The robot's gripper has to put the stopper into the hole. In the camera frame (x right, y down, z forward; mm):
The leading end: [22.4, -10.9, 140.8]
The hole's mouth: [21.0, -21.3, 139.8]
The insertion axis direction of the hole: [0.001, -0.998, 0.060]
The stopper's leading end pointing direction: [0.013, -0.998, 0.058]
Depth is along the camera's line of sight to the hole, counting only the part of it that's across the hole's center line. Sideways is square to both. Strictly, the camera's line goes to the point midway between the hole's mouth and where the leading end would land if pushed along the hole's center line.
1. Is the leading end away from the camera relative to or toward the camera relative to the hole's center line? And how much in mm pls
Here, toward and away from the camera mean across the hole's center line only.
away, 1.8 mm
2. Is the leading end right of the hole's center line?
yes
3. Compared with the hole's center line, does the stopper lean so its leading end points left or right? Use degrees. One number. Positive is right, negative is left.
1
